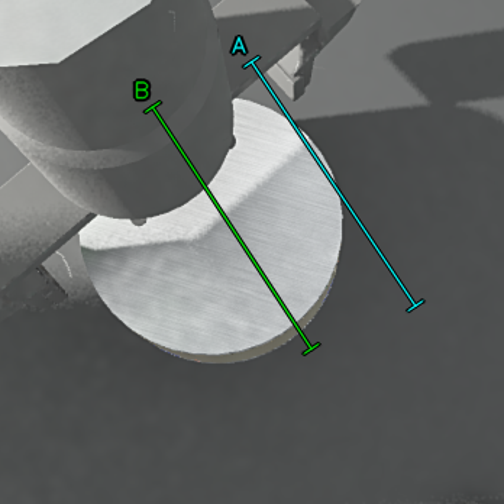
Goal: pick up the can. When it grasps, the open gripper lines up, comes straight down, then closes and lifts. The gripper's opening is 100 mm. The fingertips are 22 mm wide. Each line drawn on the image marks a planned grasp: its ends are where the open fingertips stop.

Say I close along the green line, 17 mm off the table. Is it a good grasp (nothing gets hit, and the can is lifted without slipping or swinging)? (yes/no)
yes
